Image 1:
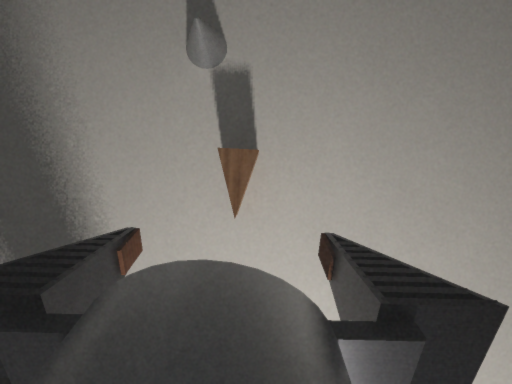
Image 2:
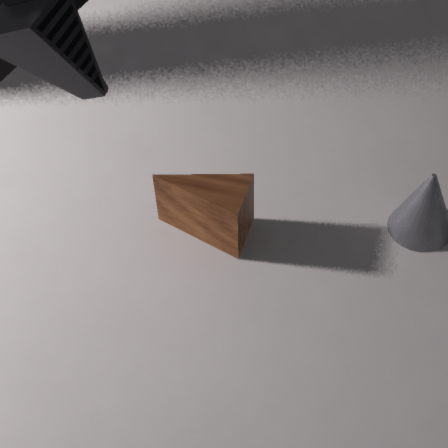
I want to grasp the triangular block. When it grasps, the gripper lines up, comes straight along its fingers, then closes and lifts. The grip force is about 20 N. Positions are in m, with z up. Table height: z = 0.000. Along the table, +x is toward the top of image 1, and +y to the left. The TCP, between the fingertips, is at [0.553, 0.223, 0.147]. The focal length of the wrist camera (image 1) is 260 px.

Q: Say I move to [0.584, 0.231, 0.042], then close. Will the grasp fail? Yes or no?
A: Yes

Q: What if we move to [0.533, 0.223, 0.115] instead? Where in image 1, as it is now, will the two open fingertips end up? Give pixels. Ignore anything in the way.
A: [164, 262] and [305, 265]

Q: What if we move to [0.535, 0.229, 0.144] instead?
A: [132, 274] and [306, 278]

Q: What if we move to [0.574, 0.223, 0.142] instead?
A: [145, 194] and [317, 199]

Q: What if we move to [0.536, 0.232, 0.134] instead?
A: [135, 266] and [296, 271]
